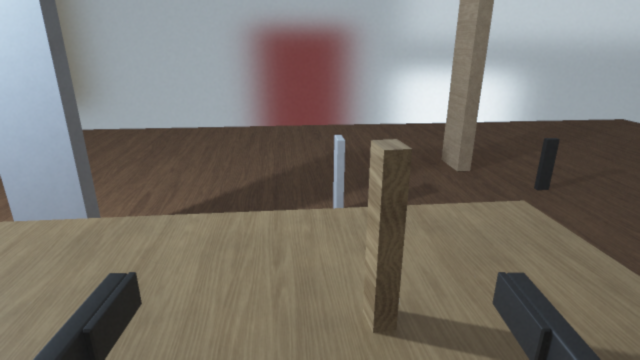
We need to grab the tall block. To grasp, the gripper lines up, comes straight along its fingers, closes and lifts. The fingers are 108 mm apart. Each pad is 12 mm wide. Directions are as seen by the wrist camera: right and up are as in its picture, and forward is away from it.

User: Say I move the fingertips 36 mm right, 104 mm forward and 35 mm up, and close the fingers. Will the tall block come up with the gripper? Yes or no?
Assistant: Yes

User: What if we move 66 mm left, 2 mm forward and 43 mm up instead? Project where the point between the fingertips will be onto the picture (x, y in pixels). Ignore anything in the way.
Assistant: (103, 147)

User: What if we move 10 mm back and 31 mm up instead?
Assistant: (317, 186)

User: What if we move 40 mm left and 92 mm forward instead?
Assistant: (244, 240)
